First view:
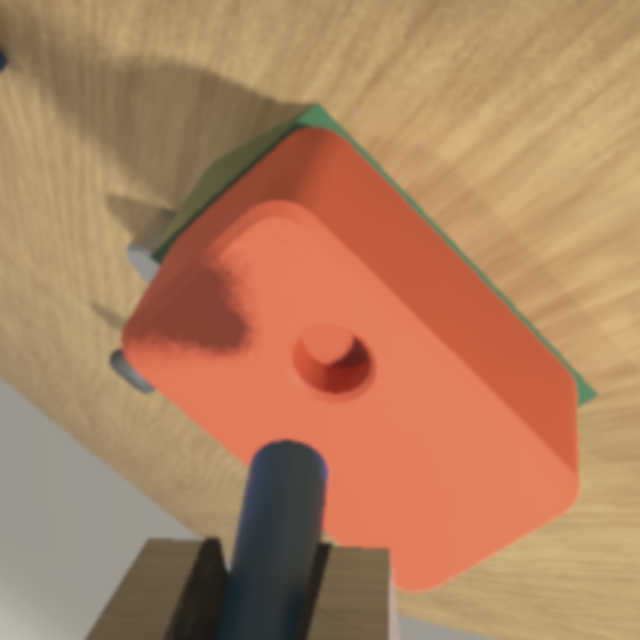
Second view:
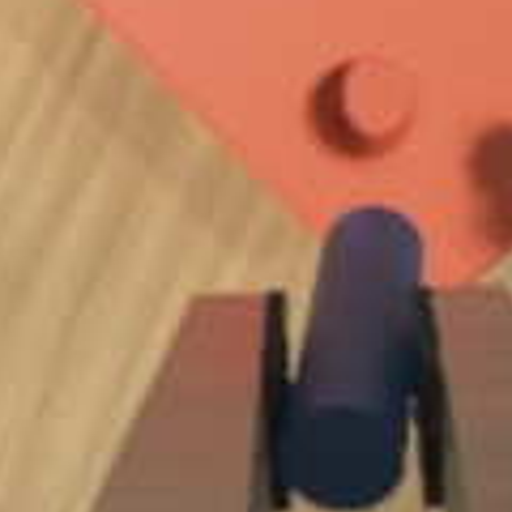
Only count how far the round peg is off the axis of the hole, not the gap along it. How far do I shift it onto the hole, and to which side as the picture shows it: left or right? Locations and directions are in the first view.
1.4 mm to the right

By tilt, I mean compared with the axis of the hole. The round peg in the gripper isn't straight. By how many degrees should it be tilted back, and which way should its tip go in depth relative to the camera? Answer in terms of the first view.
2°, tip toward the camera

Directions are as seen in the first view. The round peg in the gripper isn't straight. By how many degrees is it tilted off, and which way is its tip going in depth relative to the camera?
2°, tip away from the camera

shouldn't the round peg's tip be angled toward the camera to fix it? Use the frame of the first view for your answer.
yes

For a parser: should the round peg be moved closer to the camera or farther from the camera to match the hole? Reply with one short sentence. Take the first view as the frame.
It should be moved farther from the camera.

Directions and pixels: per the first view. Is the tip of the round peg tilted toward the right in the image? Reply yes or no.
no
